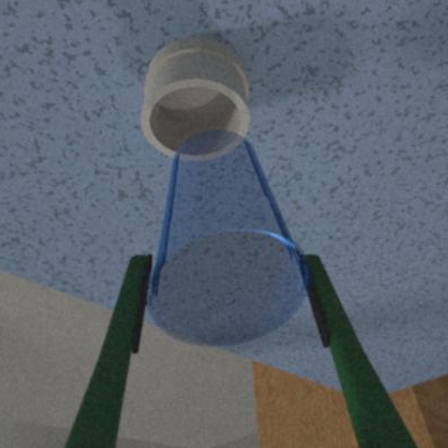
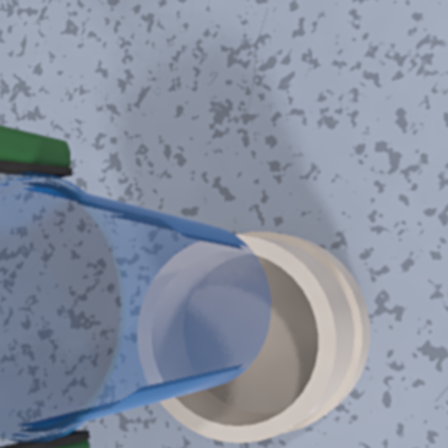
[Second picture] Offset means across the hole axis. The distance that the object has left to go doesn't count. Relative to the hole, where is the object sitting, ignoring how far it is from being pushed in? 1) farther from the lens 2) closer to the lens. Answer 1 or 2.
2
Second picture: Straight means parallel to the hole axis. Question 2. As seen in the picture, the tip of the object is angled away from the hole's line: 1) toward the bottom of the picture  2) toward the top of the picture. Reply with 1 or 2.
1
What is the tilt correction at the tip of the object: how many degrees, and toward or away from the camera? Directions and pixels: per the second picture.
12° away from the camera
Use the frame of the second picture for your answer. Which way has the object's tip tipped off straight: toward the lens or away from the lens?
Toward the lens, by 12°.
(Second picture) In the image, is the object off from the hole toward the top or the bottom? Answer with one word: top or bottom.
top
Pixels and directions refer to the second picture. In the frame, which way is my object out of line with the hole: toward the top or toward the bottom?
top
